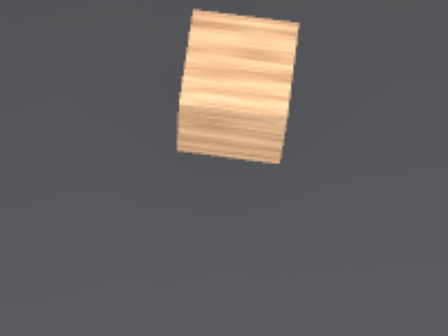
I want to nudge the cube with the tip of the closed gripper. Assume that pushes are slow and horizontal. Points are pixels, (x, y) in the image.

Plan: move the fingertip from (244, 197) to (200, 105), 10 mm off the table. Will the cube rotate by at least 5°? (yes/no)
yes

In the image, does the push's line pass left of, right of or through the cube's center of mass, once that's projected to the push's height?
Left of it

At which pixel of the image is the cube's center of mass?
(236, 87)
